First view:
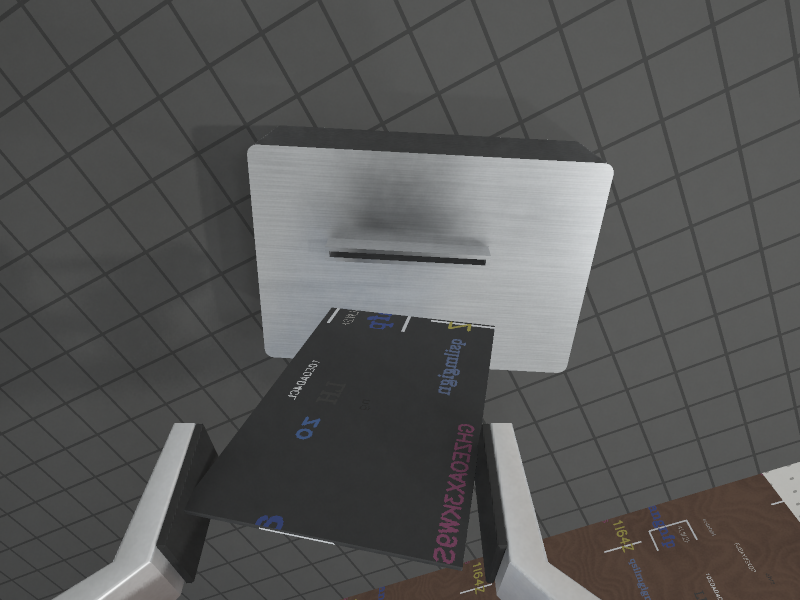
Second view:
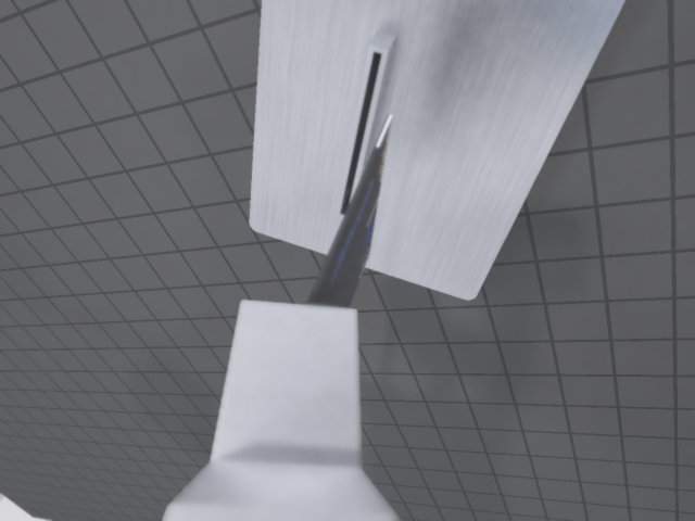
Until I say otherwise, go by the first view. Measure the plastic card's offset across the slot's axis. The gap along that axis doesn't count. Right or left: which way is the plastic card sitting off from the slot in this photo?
right
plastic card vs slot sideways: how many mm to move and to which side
2 mm, left
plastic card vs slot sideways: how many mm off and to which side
2 mm, right
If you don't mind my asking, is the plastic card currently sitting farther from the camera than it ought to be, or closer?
farther
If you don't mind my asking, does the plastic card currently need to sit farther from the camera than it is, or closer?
closer
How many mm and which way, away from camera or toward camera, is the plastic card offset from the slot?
11 mm away from the camera.
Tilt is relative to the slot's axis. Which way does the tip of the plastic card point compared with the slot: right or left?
Right
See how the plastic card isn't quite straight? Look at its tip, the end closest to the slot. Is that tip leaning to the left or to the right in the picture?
Right
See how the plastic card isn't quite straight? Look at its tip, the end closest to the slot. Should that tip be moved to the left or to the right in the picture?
Left
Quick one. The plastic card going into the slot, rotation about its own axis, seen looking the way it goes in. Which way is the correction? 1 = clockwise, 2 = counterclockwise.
1
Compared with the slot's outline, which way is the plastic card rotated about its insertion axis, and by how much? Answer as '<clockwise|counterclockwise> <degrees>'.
counterclockwise 2.6
